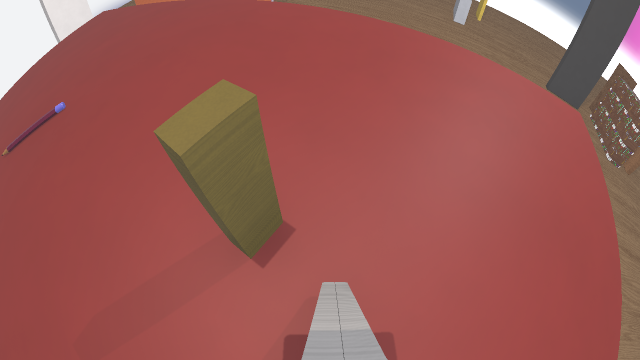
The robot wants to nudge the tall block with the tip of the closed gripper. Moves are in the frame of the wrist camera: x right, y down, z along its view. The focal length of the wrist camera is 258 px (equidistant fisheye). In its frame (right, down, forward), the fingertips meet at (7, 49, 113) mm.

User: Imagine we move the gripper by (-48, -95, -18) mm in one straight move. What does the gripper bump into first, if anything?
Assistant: The tall block

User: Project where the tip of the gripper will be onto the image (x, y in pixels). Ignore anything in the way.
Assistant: (219, 69)
